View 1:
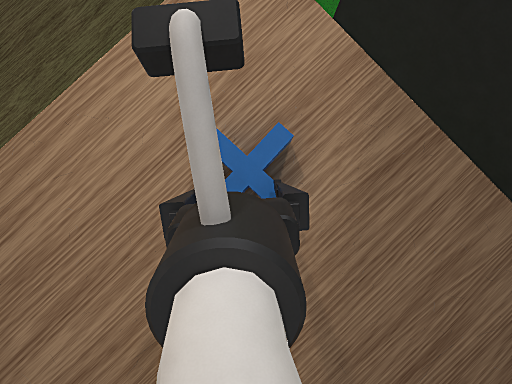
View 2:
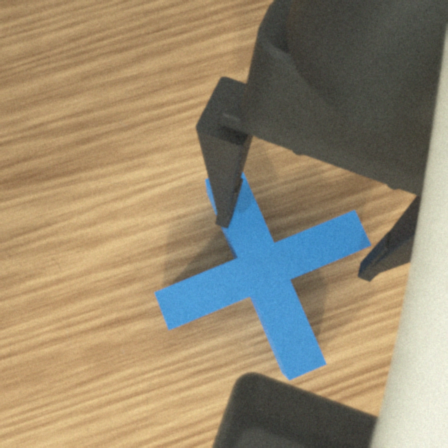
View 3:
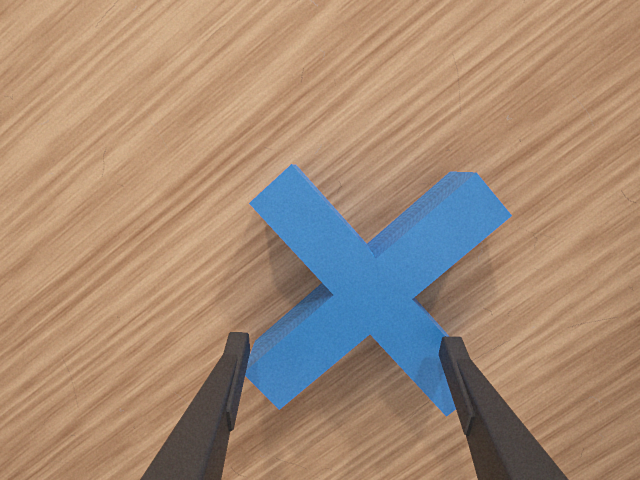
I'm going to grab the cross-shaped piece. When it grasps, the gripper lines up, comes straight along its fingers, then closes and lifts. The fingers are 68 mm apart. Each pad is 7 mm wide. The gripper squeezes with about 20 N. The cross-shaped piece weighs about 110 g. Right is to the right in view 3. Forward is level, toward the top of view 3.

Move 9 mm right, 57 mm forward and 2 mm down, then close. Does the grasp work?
No

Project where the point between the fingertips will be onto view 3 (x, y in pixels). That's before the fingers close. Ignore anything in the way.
(371, 183)

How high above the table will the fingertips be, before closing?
33 mm

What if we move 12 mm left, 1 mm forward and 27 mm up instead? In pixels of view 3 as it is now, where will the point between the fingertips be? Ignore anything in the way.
(308, 379)

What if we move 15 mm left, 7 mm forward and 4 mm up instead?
(301, 330)
